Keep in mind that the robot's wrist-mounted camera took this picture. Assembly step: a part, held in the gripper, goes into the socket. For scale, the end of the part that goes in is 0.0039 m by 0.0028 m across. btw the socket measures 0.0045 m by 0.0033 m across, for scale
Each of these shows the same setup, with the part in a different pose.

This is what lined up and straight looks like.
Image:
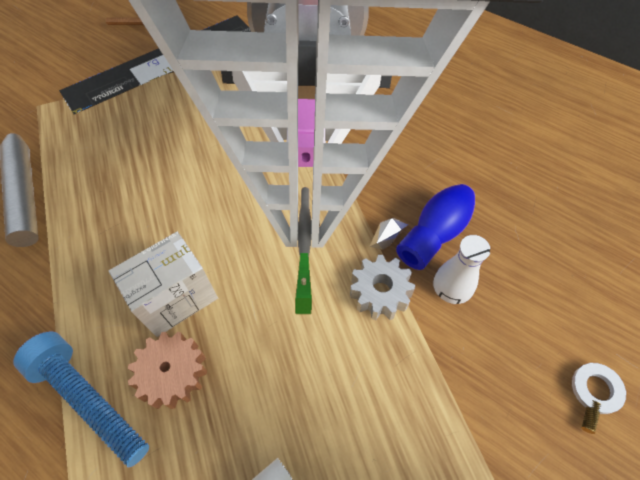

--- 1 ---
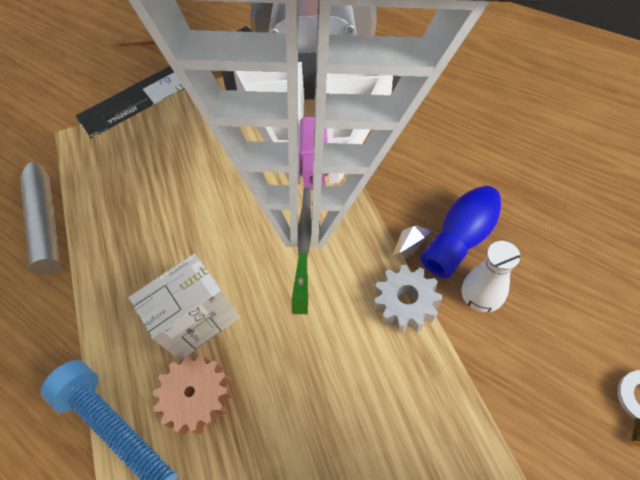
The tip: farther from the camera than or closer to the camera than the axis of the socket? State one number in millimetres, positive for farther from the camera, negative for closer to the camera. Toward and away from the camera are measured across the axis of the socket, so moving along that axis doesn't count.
0.2
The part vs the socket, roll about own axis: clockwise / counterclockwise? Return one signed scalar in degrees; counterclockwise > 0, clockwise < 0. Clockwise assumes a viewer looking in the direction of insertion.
-4.6
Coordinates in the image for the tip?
(307, 191)

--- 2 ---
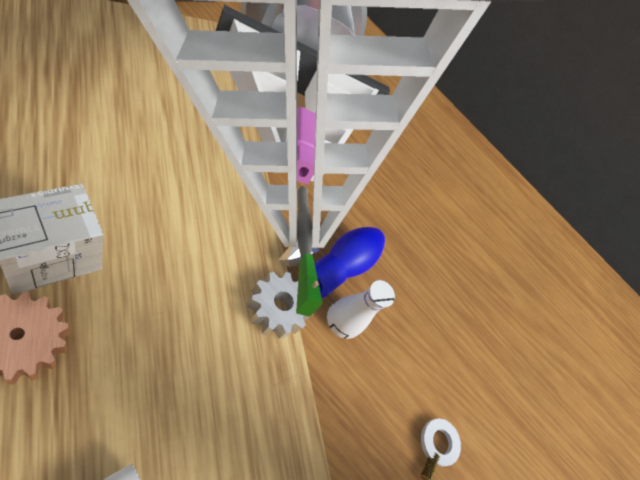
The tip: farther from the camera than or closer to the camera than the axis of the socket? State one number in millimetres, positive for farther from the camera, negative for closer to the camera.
1.0
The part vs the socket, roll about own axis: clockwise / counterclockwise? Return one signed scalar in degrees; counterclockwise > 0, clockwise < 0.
-2.9
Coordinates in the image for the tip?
(302, 190)

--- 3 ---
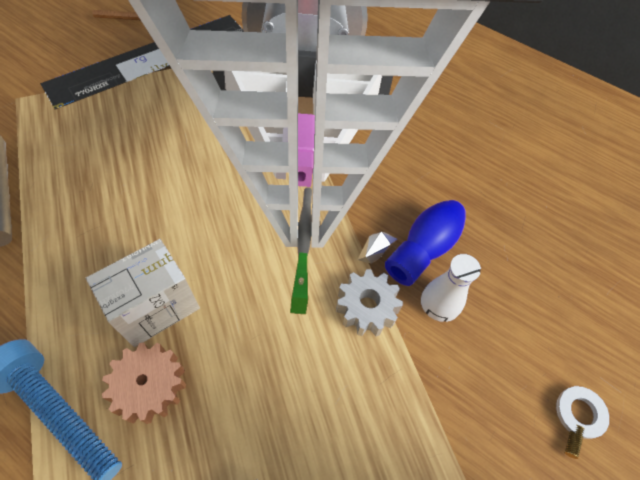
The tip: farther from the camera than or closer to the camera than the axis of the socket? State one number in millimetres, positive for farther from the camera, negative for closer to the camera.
0.2
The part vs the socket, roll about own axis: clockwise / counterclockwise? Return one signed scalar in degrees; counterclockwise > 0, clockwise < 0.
-1.0
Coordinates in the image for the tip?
(307, 191)

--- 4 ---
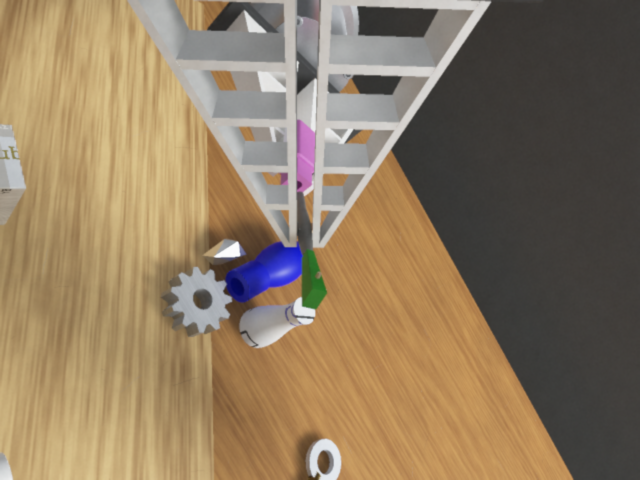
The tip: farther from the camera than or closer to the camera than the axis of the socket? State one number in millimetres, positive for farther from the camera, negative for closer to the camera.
0.5
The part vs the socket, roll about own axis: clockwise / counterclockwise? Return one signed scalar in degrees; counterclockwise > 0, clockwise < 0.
20.0
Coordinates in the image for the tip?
(299, 195)

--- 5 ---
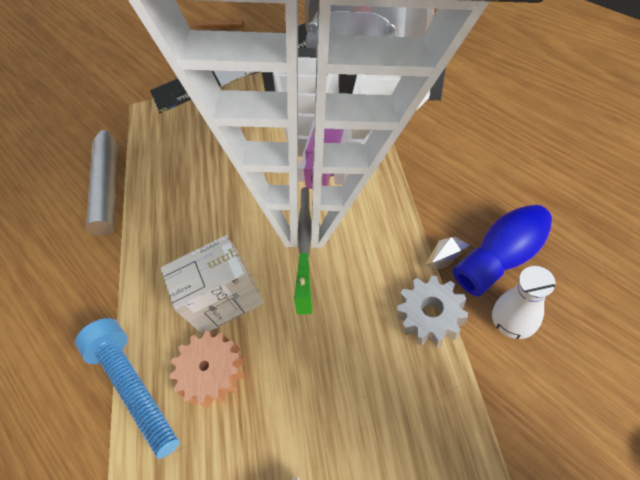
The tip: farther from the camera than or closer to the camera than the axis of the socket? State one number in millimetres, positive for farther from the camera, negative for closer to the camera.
1.9
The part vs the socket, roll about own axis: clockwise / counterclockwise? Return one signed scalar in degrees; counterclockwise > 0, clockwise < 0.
0.6
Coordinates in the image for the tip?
(305, 191)

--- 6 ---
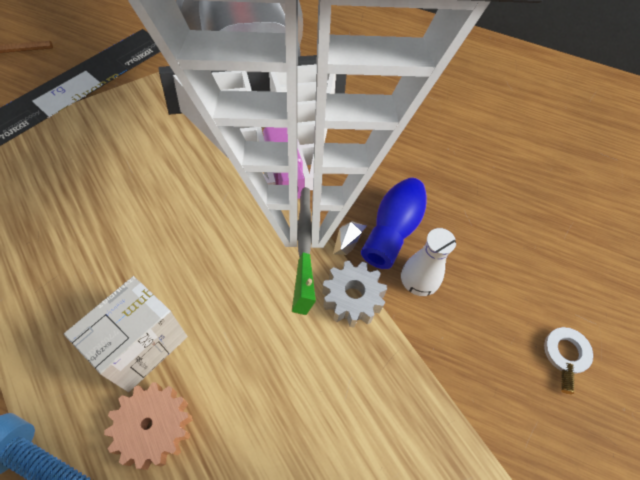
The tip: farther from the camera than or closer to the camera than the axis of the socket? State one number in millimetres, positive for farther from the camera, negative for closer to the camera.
-1.2
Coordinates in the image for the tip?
(305, 191)

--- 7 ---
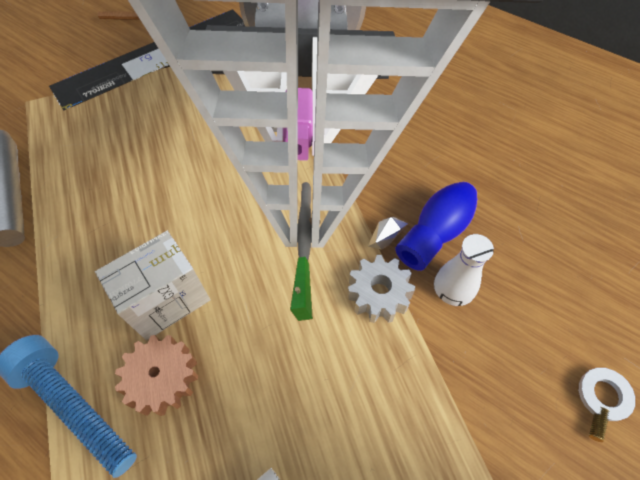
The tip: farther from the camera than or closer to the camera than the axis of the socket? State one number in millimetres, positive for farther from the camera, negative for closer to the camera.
6.2
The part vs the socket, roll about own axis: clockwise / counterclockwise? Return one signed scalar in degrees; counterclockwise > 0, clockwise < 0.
18.4
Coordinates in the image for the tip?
(306, 185)
